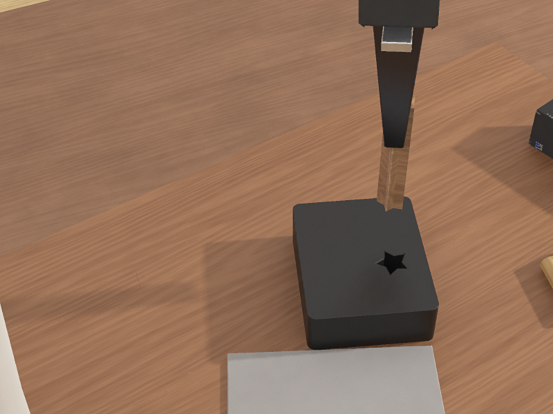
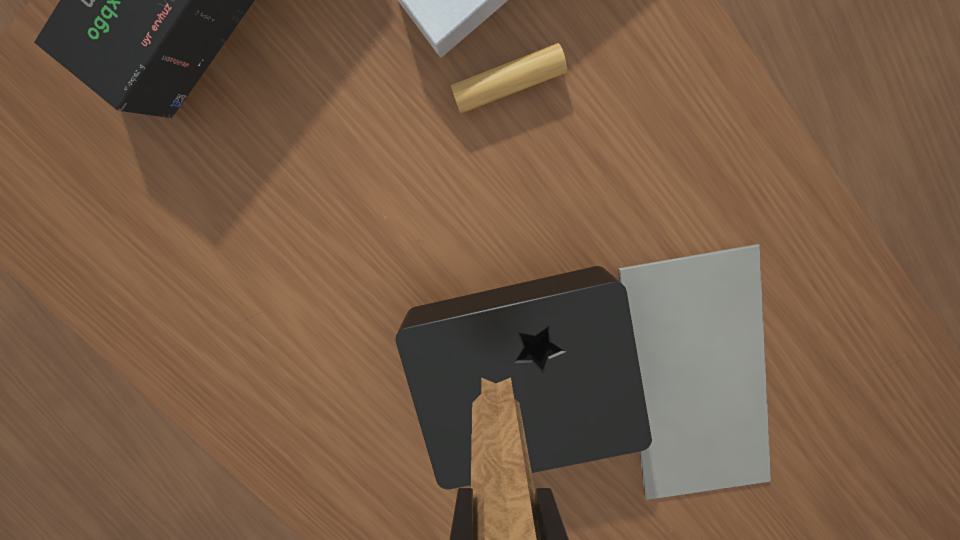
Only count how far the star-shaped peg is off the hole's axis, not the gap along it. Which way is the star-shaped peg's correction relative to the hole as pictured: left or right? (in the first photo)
Right
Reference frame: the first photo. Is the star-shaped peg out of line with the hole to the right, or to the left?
left
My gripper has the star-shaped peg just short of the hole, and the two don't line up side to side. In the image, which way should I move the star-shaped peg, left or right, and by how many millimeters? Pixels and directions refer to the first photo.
Right, 5 mm
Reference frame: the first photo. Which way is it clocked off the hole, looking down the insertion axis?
Clockwise
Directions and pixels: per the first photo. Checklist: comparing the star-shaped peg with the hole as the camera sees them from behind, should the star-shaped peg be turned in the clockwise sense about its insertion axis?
No
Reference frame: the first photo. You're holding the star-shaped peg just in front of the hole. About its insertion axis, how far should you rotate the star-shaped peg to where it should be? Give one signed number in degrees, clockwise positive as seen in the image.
-13°
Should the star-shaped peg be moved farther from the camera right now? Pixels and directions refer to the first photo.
No
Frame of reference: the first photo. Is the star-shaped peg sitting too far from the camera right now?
Yes
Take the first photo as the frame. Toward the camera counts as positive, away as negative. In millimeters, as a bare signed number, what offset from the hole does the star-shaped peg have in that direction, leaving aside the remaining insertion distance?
-21
